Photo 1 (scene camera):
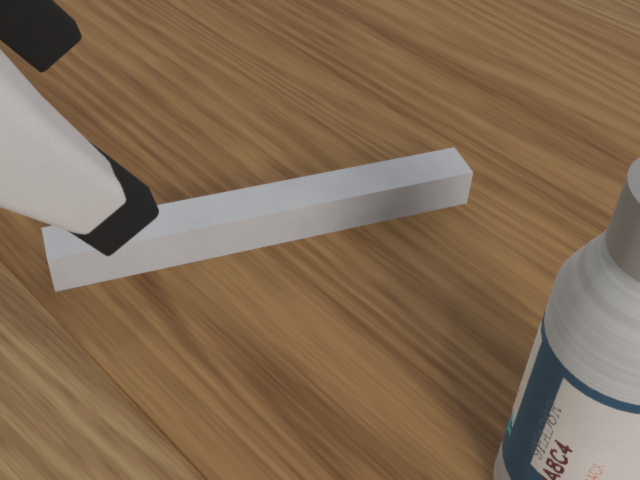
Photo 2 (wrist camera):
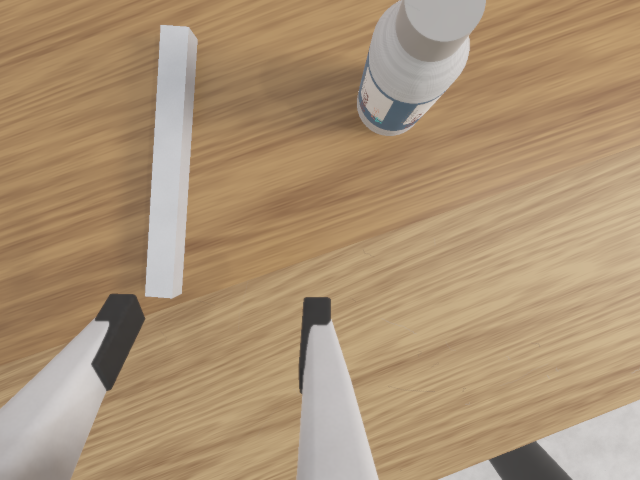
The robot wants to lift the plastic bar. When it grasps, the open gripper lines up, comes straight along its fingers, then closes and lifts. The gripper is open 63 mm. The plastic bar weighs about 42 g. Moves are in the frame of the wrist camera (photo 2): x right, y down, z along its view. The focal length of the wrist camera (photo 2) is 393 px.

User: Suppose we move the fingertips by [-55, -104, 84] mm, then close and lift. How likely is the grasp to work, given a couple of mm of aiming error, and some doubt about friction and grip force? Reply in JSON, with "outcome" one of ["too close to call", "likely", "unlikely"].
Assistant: {"outcome": "too close to call"}

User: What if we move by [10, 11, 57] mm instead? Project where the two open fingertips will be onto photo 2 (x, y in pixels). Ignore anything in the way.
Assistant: [208, 309] and [326, 311]

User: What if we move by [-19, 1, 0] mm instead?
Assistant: [91, 310] and [253, 313]
